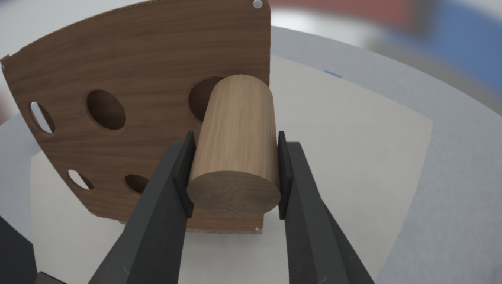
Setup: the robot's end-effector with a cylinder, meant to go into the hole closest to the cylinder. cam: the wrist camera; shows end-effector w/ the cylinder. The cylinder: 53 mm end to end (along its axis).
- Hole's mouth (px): (216, 107)
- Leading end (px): (241, 101)
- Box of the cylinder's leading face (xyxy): [210, 74, 273, 125]
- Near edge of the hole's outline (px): (220, 80)
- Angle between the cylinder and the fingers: 9°
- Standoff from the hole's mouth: 2 mm
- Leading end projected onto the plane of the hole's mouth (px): (241, 100)
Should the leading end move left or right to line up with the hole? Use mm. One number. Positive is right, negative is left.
-12
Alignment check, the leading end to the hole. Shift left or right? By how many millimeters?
Left, 12 mm
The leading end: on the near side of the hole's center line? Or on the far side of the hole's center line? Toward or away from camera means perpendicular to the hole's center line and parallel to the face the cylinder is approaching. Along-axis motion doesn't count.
Near side
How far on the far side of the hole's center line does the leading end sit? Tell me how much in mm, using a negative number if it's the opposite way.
-7
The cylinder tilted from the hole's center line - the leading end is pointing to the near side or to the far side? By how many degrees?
Near side, 6°
